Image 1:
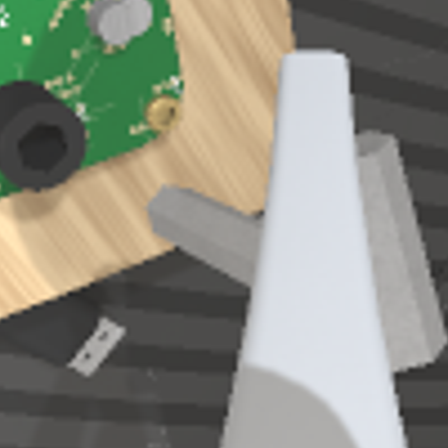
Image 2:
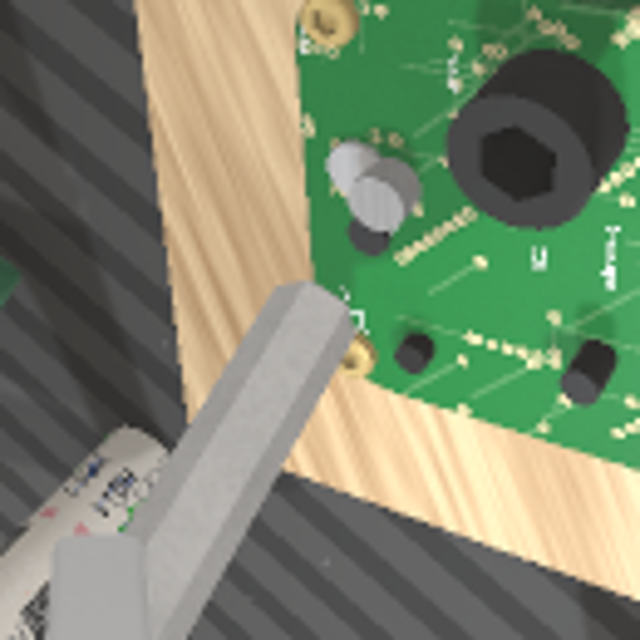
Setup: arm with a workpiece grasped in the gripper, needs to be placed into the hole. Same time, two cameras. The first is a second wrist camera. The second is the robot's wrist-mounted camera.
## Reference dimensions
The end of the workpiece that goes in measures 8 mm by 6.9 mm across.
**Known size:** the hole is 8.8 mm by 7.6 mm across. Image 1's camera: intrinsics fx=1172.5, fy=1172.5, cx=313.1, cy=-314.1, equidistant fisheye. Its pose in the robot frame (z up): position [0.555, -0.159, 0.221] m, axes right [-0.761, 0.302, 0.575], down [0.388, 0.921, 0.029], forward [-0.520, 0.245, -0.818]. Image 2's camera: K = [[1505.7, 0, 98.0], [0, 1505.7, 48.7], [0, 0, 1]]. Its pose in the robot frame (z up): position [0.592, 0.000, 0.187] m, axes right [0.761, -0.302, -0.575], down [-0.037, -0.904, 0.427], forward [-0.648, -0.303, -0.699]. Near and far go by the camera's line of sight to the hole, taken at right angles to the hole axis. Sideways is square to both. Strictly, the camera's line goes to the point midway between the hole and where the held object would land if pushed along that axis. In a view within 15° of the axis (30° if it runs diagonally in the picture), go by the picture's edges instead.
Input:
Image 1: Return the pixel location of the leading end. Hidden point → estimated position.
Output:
(170, 210)

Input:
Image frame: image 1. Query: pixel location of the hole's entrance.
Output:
(43, 147)

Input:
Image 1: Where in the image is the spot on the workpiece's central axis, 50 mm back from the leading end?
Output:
(381, 310)

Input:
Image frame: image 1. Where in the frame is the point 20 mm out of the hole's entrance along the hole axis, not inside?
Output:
(98, 199)

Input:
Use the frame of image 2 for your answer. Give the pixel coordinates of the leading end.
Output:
(317, 307)

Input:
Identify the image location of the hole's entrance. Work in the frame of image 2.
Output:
(516, 163)

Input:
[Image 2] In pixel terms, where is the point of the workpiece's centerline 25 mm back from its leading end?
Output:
(179, 541)

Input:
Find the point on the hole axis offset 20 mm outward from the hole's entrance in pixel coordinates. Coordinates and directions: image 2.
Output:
(430, 272)

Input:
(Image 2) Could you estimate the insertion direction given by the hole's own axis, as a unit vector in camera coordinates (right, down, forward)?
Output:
[0.57, -0.43, 0.70]

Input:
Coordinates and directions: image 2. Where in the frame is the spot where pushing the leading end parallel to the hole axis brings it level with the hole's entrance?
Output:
(454, 148)

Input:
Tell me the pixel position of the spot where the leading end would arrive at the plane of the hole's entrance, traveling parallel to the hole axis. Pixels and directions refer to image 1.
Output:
(80, 135)

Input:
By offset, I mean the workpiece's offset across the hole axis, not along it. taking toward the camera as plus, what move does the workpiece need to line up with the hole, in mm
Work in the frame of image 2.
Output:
+3.3 mm

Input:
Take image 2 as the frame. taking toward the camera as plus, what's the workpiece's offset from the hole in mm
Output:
-3.3 mm

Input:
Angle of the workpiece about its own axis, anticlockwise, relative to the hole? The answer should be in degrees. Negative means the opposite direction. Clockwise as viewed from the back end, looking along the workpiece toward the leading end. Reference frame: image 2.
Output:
0.0

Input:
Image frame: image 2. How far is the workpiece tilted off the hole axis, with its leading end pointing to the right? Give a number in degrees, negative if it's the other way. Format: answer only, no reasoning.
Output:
-8.1

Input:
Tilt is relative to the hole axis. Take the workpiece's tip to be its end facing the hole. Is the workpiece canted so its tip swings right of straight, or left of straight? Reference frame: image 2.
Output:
Left

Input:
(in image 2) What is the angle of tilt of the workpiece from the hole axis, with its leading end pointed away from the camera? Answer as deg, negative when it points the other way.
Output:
-9.9
